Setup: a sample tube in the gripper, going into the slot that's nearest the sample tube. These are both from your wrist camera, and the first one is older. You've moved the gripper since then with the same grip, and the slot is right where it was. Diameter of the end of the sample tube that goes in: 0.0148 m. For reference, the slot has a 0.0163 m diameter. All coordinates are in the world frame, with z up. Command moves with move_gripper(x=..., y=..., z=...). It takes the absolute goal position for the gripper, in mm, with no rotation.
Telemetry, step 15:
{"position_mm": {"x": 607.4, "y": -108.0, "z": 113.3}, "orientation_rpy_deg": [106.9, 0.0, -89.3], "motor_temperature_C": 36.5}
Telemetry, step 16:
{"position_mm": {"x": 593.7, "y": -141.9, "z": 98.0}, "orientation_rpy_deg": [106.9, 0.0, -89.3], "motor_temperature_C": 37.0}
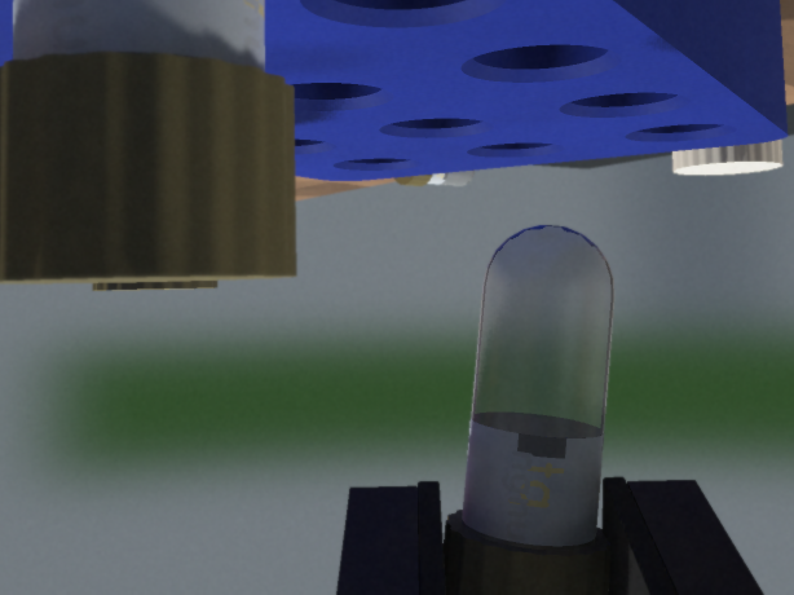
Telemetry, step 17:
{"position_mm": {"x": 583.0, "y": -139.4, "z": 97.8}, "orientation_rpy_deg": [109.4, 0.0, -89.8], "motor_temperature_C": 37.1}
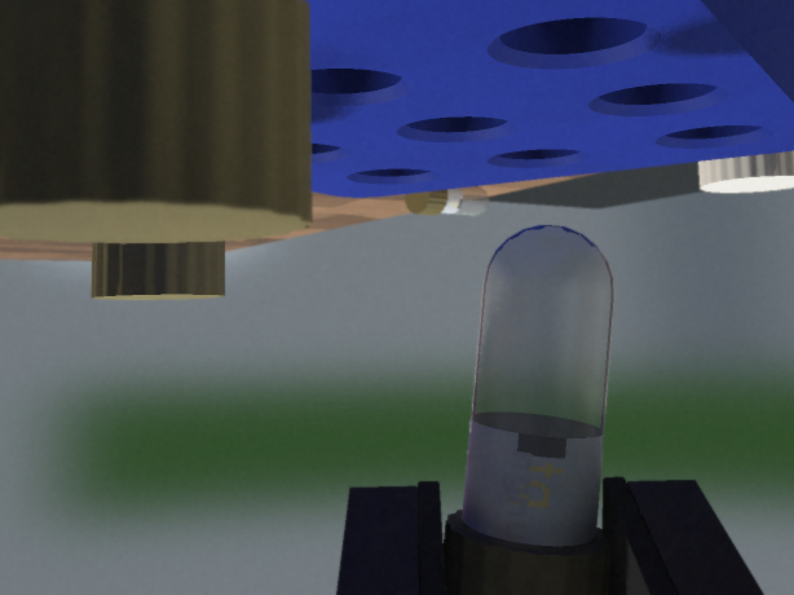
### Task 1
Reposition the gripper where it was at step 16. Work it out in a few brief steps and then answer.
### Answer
Now at {"x": 583.0, "y": -139.4, "z": 97.8}
Move by {"x": 10.7, "y": -2.5, "z": 0.2}
x: 583.0 + 10.7 = 593.7
y: -139.4 - 2.5 = -141.9
z: 97.8 + 0.2 = 98.0
Final answer: move_gripper(x=593.7, y=-141.9, z=98.0)
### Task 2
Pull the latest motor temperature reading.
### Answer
37.1 C
